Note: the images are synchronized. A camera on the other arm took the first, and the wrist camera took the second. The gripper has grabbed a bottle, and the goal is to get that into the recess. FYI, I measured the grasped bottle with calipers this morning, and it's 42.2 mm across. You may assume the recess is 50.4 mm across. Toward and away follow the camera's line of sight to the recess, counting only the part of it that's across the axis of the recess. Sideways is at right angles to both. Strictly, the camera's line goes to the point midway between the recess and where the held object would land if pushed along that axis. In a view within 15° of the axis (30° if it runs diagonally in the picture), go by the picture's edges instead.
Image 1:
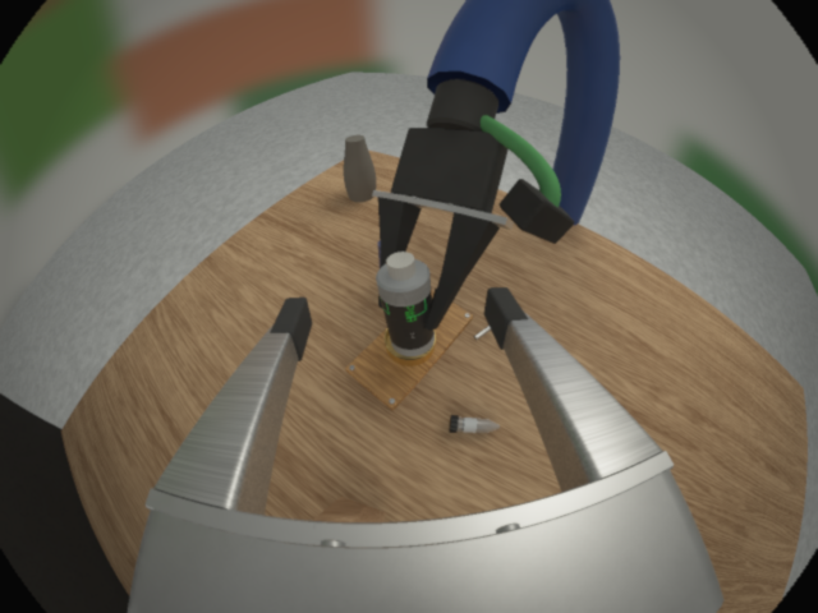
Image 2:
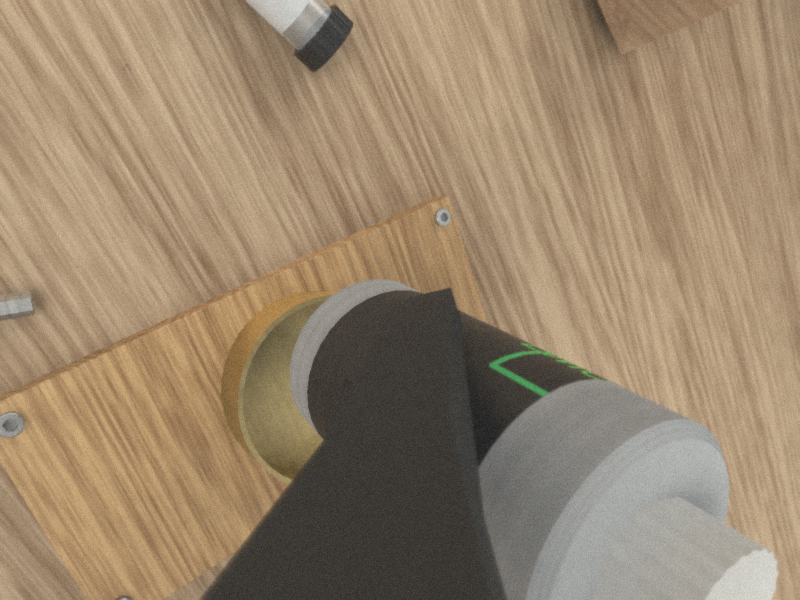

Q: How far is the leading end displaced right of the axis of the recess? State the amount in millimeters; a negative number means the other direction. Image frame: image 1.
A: 2.8

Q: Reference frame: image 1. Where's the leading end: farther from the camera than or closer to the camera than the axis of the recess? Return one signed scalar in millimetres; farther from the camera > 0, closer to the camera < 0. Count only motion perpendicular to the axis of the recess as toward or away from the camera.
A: -11.1

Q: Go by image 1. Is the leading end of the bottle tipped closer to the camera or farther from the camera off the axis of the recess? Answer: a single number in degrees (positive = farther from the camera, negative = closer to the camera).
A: -9.8

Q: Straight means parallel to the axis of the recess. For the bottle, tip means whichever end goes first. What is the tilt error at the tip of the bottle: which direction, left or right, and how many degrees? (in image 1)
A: Right, 5.2°

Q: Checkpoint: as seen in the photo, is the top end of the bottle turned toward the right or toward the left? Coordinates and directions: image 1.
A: left
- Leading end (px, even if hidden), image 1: (412, 340)
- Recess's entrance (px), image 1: (410, 336)
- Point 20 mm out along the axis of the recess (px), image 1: (409, 326)
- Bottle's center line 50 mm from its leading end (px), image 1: (407, 302)
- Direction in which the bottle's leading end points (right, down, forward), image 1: [0.11, 0.71, 0.70]
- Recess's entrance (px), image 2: (334, 392)
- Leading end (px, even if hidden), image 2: (365, 358)
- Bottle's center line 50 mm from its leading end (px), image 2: (493, 452)
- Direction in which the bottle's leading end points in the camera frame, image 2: [-0.52, -0.28, 0.81]
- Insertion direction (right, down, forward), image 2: [-0.53, -0.09, 0.85]
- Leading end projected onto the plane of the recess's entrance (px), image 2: (342, 350)
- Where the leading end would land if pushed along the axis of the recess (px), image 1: (413, 346)

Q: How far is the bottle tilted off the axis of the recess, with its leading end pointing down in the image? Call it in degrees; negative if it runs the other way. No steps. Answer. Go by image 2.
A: -9.9

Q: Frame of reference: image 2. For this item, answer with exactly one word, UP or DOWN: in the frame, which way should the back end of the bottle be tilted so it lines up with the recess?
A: UP
